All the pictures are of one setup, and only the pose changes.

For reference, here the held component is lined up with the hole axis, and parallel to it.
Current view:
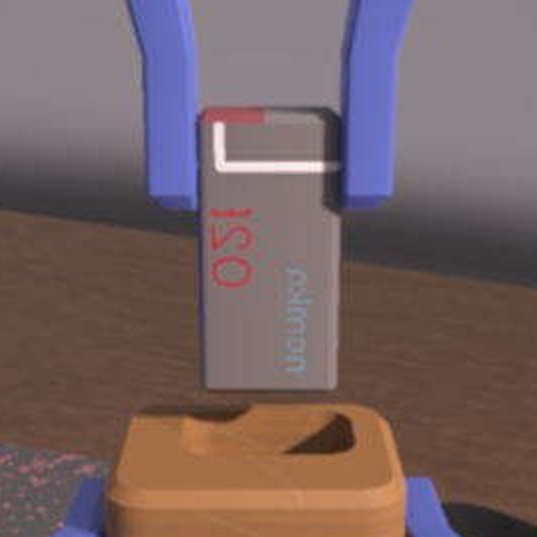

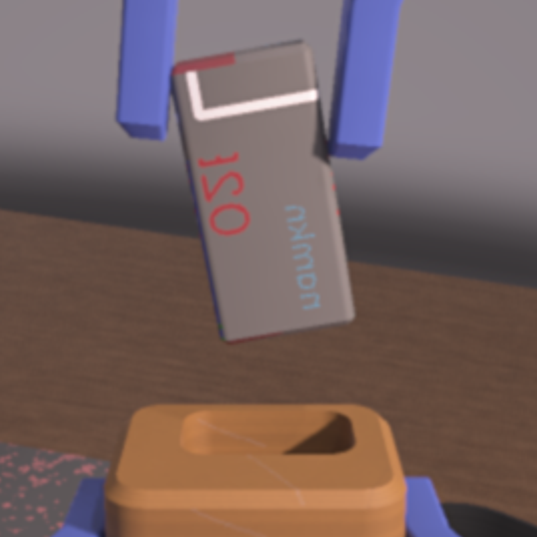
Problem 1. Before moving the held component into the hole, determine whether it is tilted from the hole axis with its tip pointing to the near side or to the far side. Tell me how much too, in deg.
0 deg
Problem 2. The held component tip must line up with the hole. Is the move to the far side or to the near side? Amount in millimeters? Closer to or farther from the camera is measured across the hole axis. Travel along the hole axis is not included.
1.8 mm to the near side
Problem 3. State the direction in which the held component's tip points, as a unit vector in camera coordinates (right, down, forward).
[0.17, 0.94, 0.30]

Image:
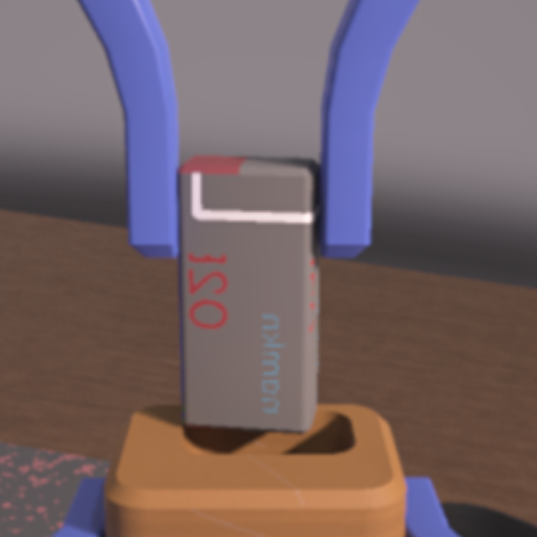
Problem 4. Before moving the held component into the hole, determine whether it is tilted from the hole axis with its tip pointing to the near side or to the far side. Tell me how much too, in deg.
0 deg
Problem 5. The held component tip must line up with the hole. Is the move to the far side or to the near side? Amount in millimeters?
3.6 mm to the near side
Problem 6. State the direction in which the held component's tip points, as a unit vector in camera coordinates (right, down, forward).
[0.00, 0.95, 0.30]

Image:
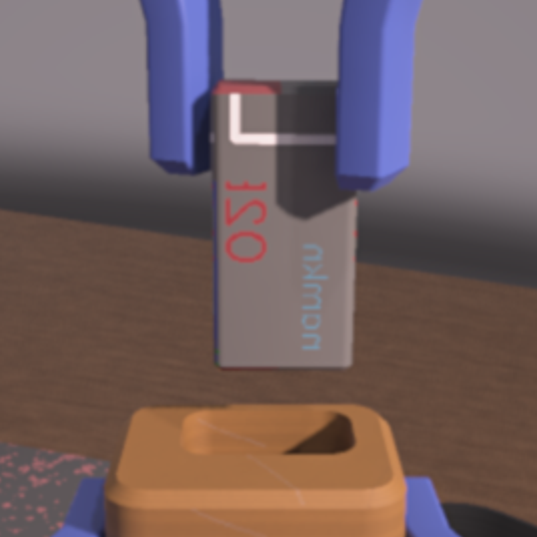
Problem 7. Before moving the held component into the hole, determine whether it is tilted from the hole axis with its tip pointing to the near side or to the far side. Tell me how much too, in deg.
0 deg
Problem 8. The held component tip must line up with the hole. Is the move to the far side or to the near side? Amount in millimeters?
1.0 mm to the far side
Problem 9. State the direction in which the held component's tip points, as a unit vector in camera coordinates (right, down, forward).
[0.00, 0.95, 0.30]

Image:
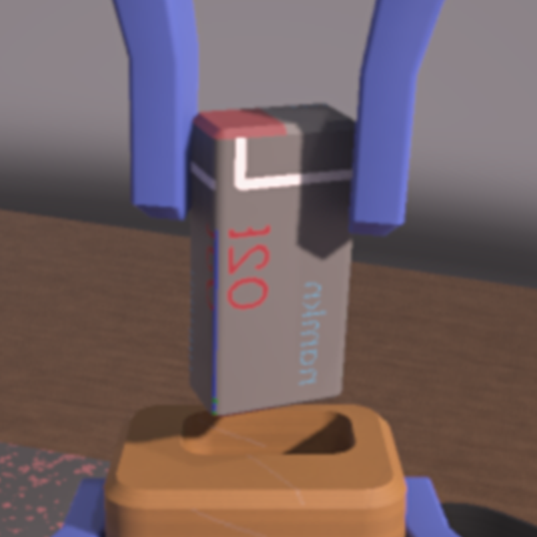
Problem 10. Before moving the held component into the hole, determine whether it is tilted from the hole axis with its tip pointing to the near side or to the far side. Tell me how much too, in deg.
7 deg to the far side
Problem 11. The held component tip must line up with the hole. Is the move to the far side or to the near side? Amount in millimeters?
7.1 mm to the far side
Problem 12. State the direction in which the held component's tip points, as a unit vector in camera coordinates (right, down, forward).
[-0.03, 0.91, 0.42]

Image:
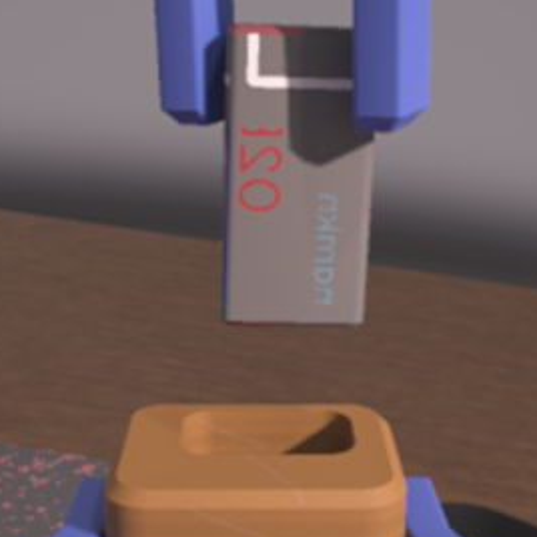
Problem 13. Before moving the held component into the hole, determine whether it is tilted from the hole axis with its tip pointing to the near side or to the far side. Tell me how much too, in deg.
1 deg to the near side
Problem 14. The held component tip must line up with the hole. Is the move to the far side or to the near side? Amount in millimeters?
3.8 mm to the far side
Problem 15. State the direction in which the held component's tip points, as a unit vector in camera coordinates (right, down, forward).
[-0.04, 0.96, 0.29]

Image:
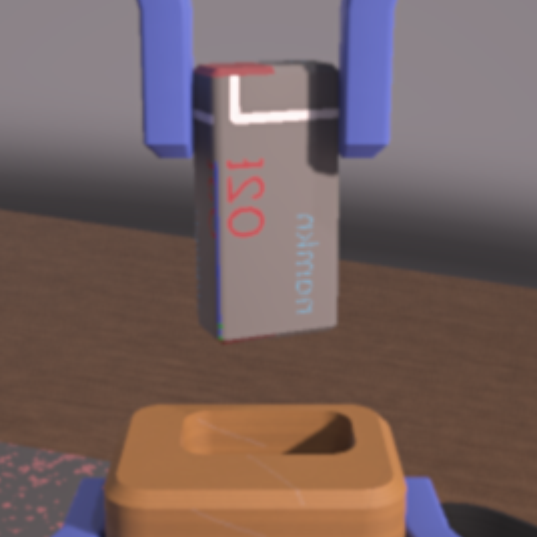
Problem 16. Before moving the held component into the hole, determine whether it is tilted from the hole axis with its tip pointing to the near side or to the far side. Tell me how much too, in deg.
0 deg
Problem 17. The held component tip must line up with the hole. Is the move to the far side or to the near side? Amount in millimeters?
7.5 mm to the near side
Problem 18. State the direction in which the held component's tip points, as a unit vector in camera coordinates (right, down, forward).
[0.01, 0.95, 0.30]

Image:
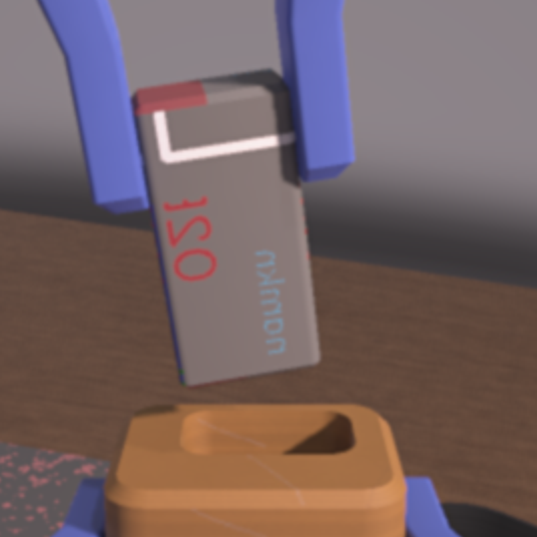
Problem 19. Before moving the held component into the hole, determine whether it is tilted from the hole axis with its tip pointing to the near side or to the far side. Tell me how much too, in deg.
8 deg to the far side
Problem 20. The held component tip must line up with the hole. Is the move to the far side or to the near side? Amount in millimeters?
5.7 mm to the far side
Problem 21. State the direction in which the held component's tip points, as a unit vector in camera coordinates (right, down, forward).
[0.12, 0.89, 0.43]
